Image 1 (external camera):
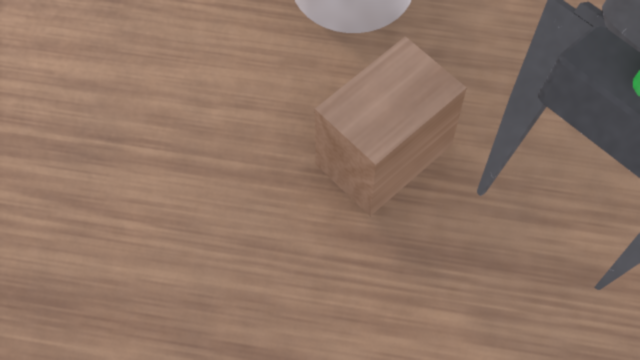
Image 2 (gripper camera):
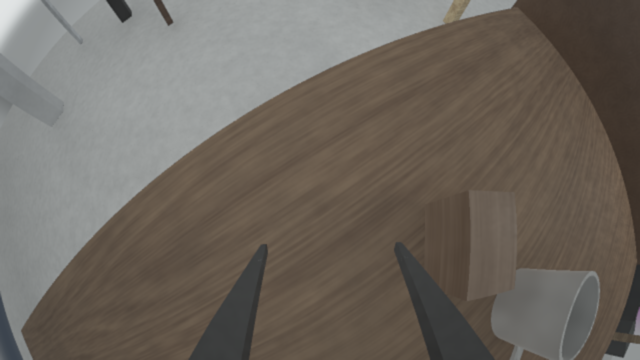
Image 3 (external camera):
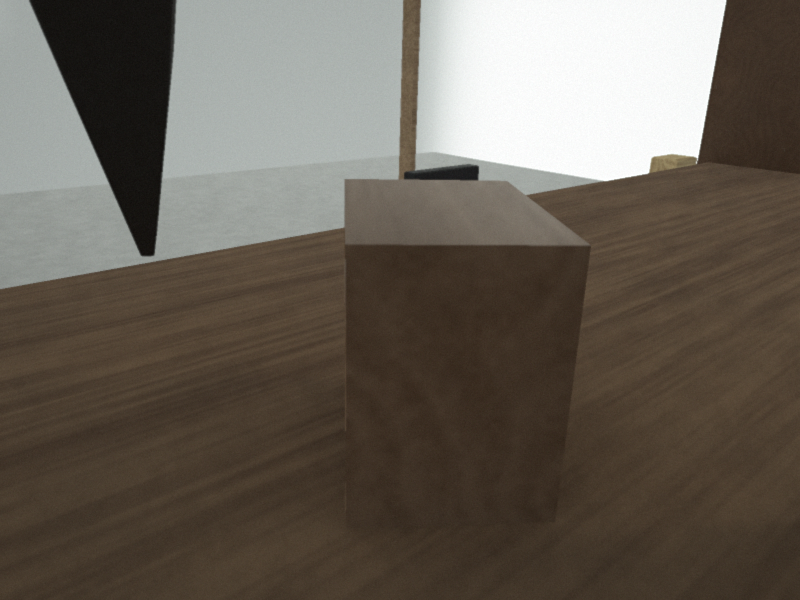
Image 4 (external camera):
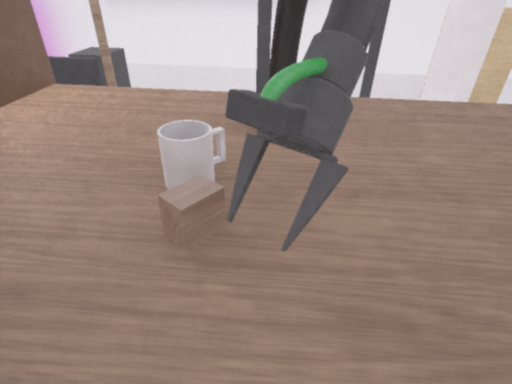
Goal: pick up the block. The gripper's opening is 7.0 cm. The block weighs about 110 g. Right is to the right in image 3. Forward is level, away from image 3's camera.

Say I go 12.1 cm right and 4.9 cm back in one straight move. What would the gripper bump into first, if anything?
The block
